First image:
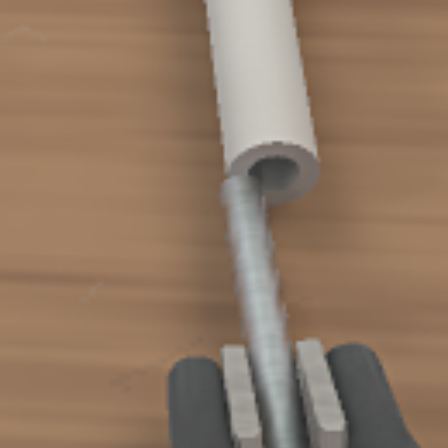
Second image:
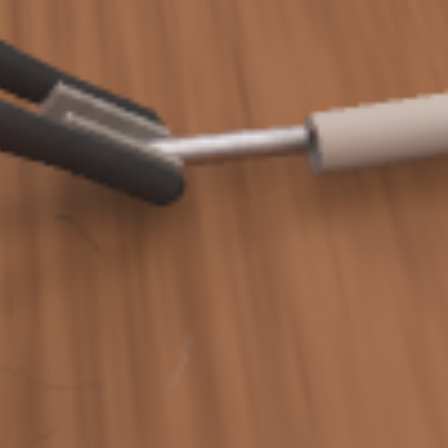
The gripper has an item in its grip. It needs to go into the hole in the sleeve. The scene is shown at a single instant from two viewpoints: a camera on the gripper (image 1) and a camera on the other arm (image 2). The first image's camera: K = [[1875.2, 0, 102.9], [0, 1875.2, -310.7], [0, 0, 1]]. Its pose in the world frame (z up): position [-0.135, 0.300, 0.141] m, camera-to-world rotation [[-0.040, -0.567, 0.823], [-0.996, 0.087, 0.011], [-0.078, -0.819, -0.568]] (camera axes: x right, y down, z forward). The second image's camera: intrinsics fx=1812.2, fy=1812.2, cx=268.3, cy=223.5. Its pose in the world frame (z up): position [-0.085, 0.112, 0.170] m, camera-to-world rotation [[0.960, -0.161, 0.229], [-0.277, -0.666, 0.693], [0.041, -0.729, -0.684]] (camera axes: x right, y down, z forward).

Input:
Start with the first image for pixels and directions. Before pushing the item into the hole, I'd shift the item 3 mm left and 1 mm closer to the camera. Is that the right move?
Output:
Not yet. That move goes the wrong way. Tilt the item's tail end 5° farther from the camera, pivoting on its tip. Shift the item 3 mm right and 1 mm closer to the camera. Then slide it straight in.
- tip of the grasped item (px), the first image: (241, 191)
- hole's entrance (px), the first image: (273, 174)
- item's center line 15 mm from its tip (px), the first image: (263, 319)
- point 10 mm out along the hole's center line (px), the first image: (286, 264)
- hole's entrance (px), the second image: (312, 144)
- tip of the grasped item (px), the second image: (302, 139)
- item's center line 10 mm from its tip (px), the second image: (234, 146)
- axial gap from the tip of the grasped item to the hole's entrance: 0 mm
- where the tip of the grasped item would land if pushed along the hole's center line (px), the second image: (305, 139)
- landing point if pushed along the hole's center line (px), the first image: (240, 188)

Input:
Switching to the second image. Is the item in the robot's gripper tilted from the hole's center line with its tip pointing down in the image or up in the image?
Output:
down

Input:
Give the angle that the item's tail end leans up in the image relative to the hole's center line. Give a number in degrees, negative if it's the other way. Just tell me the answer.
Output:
3
